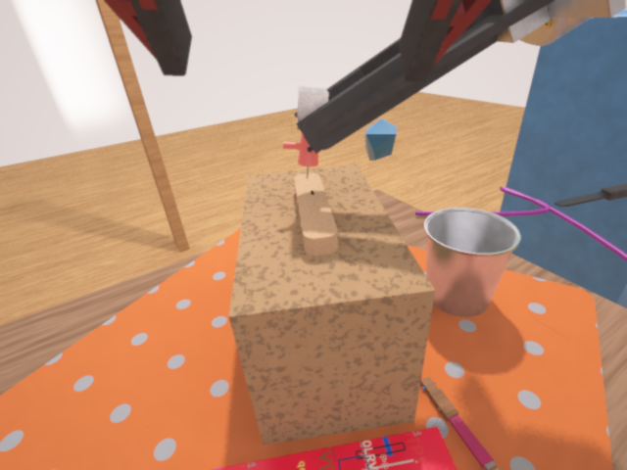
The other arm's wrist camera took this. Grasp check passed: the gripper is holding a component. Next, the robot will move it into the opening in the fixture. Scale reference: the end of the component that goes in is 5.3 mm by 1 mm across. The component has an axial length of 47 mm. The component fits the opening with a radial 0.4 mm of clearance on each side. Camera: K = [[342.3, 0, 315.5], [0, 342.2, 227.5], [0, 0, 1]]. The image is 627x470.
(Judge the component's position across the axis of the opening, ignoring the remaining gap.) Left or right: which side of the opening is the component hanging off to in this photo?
left
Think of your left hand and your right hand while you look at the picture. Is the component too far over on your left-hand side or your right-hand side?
It's too far over on the left-hand side.
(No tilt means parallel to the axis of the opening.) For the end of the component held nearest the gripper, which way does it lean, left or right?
right
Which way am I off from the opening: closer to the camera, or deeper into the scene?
Deeper into the scene.
